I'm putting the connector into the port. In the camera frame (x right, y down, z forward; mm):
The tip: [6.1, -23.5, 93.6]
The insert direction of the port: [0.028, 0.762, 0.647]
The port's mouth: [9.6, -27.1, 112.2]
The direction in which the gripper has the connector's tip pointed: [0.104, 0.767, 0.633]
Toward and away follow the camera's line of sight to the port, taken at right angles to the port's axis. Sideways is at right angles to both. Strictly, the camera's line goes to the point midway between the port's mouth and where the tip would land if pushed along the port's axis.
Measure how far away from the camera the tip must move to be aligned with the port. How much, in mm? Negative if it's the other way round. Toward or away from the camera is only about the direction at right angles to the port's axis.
17
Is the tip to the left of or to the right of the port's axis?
left
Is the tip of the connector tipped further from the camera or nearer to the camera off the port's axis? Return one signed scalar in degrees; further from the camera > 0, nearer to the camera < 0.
-1
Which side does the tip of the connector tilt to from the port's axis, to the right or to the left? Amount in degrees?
right, 4°
